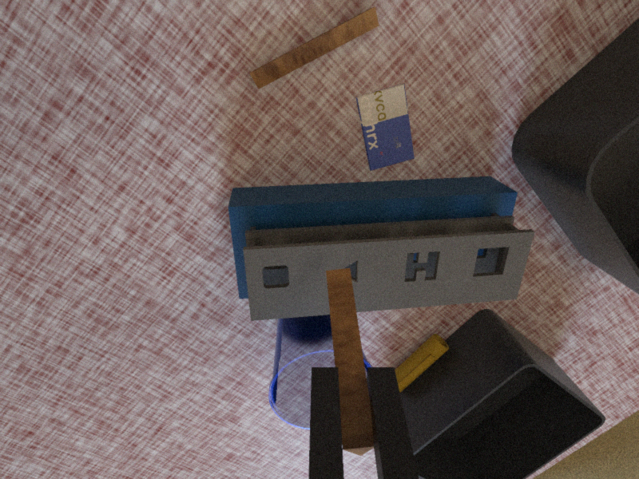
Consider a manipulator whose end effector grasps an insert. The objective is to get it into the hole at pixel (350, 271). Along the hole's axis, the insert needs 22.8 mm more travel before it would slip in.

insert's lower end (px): (338, 273)
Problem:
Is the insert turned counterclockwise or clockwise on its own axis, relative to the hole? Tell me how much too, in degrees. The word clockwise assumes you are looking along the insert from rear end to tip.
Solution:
clockwise, 22.2°
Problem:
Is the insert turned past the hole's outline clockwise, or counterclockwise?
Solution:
clockwise
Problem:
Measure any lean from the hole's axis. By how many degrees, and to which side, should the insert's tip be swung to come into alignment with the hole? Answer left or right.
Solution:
8.7 degrees, left
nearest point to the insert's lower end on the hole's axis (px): (359, 296)
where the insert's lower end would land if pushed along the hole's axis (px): (331, 250)
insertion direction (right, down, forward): [-0.12, -0.45, 0.89]
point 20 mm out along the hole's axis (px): (358, 293)
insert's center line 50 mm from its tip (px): (351, 378)
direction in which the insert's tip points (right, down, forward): [-0.06, -0.73, 0.68]
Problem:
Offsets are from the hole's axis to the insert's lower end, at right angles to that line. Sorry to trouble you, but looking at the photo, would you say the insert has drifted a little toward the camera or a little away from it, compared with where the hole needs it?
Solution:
toward
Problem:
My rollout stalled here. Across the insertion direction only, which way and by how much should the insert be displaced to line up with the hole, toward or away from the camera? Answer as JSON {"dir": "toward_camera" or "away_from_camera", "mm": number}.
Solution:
{"dir": "away_from_camera", "mm": 16.3}
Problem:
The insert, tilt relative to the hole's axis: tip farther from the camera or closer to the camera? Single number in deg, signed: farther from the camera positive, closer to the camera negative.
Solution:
-18.3
